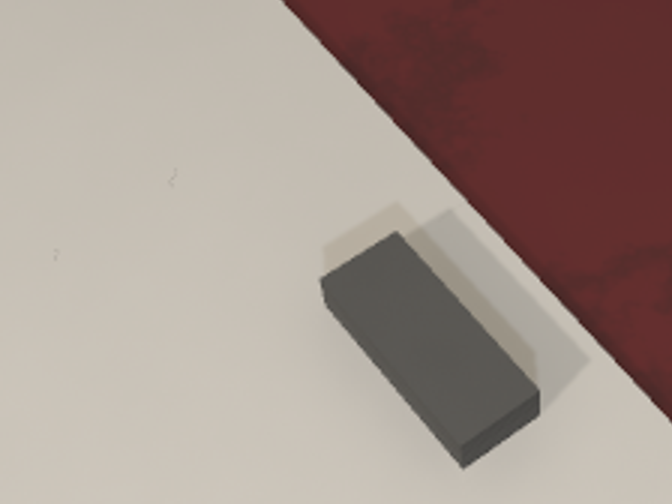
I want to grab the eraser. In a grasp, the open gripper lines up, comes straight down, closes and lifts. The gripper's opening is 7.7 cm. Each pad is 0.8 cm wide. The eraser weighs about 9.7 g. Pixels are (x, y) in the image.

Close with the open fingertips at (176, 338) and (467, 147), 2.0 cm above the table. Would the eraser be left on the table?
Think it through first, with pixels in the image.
Way in: clear.
Between the pads: nothing. They close 0.9 cm short of it.
Answer: Yes.
